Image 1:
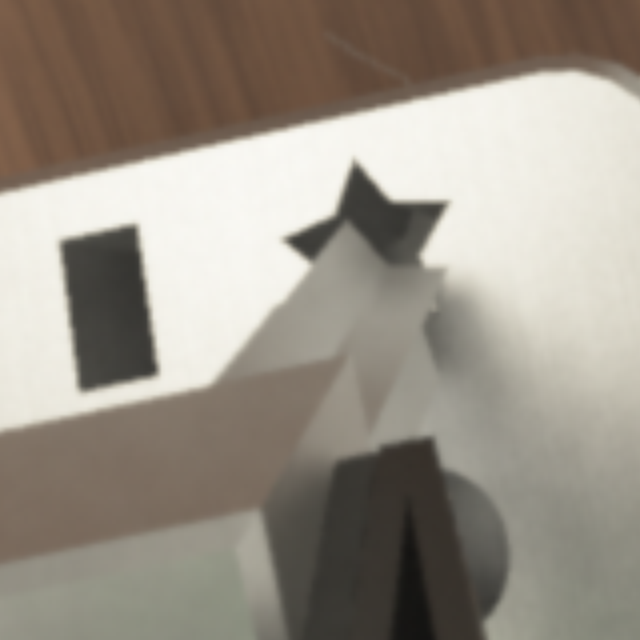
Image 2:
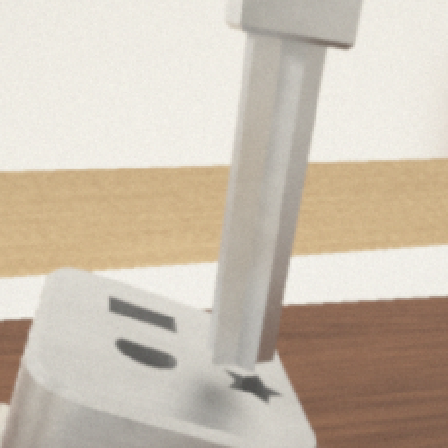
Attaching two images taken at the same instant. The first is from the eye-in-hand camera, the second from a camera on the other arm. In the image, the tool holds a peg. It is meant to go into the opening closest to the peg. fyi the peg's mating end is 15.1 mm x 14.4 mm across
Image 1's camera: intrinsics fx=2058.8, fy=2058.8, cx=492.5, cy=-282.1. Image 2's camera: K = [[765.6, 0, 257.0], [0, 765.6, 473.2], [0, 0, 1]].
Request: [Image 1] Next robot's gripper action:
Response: Swing the peg's rear end 2 degrees left and 14 degrees up in the image, pivoting on its leading end. Shift the peg 0.8 mm left and 5.6 mm up in the image. Then push it straight in.
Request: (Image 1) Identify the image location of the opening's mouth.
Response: (370, 249)
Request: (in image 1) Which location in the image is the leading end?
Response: (367, 315)
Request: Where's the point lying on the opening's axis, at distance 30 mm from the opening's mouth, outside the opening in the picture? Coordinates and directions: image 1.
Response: (296, 227)
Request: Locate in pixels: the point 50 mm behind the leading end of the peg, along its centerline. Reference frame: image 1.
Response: (253, 506)
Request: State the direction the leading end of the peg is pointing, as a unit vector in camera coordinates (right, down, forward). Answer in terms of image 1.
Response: [0.07, 0.06, 1.00]
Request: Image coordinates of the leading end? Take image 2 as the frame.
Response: (238, 358)
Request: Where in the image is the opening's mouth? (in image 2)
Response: (252, 386)
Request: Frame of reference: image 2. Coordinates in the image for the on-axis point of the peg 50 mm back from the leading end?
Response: (275, 112)
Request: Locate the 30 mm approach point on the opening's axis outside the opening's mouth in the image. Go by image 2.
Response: (307, 262)
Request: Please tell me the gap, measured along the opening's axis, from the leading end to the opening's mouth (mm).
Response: 5.1 mm
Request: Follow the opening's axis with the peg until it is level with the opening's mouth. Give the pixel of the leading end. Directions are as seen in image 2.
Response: (229, 378)
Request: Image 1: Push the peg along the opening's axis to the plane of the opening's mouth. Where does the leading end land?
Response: (378, 316)
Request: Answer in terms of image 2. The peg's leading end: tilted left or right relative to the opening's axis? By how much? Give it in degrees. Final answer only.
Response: right, 13 degrees
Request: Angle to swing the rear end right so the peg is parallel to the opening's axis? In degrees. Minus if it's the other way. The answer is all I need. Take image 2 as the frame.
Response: 13
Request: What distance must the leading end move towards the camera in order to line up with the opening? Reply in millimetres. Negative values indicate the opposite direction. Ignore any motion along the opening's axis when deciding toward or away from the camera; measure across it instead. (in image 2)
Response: -1.4
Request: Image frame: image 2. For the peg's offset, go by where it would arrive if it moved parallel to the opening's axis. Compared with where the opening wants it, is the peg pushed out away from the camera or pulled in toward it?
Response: Pulled in
